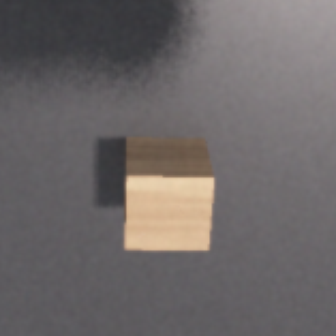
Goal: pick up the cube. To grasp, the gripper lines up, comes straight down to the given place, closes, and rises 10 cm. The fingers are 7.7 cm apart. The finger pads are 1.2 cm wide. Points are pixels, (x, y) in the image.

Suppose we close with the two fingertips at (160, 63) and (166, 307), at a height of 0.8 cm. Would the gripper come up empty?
No.
